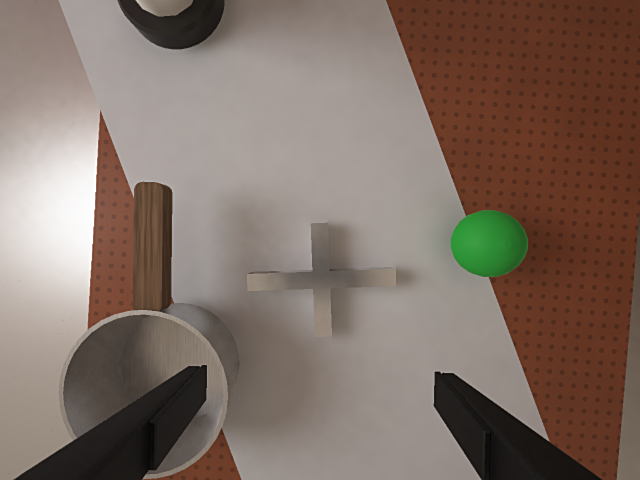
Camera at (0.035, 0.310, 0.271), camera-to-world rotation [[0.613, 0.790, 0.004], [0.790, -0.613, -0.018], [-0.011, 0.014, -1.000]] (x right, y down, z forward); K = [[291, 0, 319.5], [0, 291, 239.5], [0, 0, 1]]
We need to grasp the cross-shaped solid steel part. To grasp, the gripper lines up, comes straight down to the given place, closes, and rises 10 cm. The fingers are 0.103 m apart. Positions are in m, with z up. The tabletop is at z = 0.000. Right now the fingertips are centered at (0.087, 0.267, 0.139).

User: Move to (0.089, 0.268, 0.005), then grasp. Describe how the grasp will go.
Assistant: It's held firmly, and lifts cleanly.
